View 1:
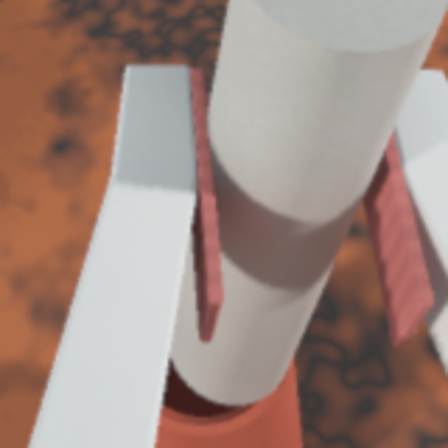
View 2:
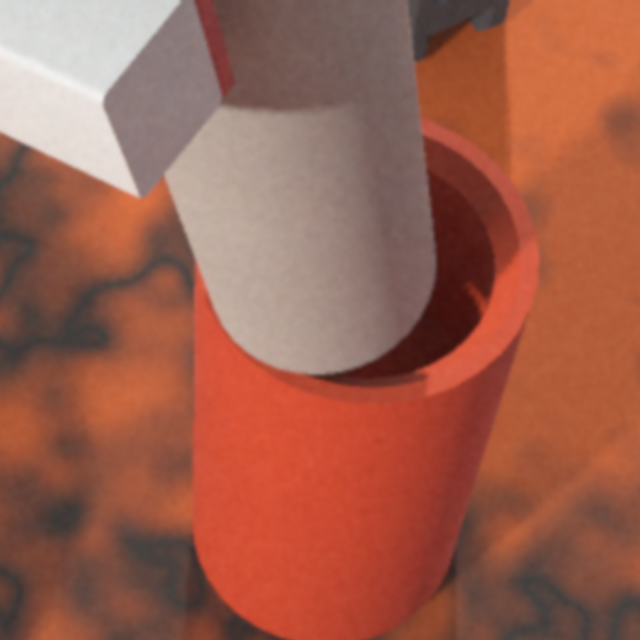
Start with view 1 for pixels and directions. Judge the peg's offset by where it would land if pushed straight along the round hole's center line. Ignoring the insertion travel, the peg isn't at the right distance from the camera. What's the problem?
It's too close to the camera.
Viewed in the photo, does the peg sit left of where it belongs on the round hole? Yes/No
No
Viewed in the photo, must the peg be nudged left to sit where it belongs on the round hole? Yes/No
Yes
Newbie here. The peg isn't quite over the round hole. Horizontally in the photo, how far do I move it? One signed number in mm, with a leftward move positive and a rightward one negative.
+4.9 mm
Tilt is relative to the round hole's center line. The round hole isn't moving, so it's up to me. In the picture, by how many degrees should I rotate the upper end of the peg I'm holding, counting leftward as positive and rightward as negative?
10.6°
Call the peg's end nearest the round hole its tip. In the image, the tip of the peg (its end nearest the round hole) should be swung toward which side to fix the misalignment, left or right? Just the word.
right
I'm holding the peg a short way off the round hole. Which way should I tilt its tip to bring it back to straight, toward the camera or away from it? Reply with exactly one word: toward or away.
toward
